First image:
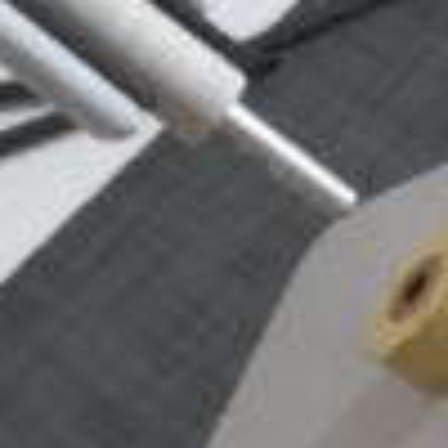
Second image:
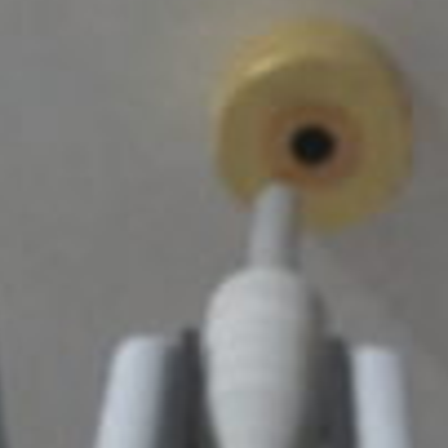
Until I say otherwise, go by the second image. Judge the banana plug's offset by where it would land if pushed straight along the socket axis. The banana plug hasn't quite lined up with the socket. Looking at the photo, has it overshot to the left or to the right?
It has overshot to the left.

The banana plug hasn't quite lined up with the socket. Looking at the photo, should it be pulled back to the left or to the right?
It should be pulled back to the right.

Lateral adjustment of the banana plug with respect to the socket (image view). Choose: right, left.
Right

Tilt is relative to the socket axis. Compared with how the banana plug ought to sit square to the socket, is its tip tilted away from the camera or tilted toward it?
Toward it

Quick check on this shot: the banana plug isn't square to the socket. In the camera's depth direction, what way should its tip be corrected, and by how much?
Away from the camera, 2°

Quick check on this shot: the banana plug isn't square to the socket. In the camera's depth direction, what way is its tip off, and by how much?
Toward the camera, 2°

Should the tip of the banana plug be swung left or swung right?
It should be swung left.

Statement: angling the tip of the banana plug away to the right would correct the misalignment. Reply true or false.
false
